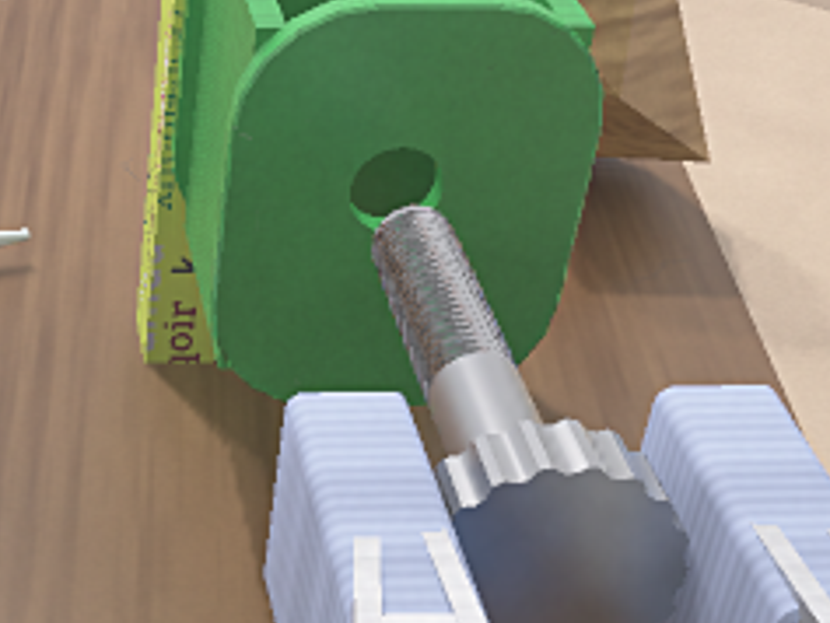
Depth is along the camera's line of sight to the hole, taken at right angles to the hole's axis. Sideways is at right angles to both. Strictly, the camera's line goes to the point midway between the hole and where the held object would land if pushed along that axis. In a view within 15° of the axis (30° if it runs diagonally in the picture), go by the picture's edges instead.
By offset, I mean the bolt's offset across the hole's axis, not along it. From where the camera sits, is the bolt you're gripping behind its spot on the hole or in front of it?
In front
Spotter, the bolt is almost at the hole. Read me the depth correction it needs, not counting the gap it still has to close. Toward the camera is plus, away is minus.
-1.2 mm
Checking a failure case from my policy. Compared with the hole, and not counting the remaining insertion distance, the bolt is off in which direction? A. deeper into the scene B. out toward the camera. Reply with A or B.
B
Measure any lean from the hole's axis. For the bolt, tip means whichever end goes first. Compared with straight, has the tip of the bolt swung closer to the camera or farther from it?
farther
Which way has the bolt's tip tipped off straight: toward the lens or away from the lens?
Away from the lens, by 5°.
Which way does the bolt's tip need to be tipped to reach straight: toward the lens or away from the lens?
Toward the lens, by 5°.
